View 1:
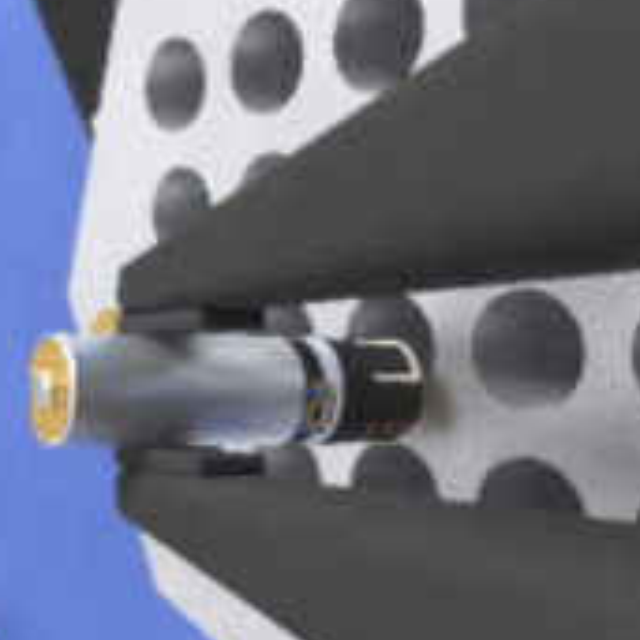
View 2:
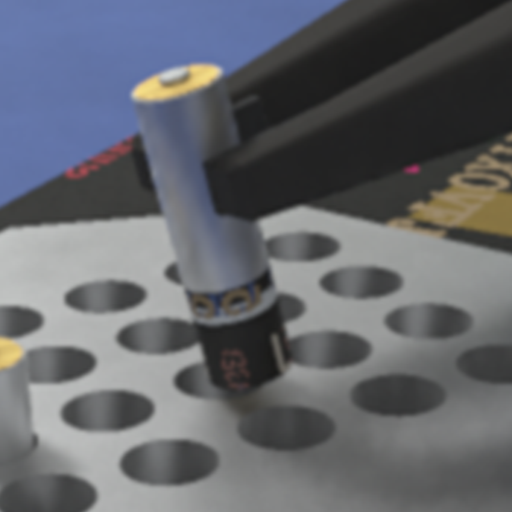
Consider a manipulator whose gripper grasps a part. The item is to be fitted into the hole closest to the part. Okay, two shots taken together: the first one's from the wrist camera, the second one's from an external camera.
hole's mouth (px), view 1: (388, 346)
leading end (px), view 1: (389, 391)
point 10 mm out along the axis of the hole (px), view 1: (335, 353)
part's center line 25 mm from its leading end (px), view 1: (226, 391)
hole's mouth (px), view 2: (219, 379)
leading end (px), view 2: (251, 370)
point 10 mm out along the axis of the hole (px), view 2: (218, 324)
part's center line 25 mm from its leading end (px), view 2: (215, 232)
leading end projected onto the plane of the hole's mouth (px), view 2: (251, 388)
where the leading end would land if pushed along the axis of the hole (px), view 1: (405, 388)
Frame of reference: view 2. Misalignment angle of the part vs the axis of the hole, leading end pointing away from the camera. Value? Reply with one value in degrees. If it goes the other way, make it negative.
0
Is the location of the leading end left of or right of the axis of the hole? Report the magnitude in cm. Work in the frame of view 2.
0.53 cm right
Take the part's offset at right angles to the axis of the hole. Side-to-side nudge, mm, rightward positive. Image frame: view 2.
-5.3 mm
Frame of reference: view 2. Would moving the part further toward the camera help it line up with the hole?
No
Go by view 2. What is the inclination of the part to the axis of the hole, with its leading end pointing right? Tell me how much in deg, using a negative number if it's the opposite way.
+12
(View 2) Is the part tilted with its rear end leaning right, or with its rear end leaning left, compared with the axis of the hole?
left
